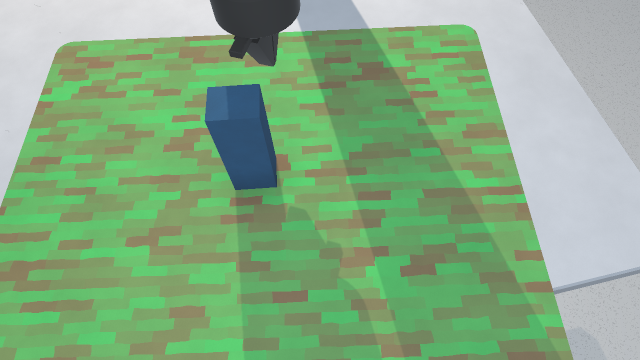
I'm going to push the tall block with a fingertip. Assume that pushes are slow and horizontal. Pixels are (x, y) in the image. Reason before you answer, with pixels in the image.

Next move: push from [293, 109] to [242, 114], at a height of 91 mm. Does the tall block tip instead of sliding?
Center of mass: [246, 142]
The push is 91 mm up, and the edge of the base is 20 mm past the center of mass.
Tipping takes table friction over about 0.2, and most tables have more.
Answer: Yes
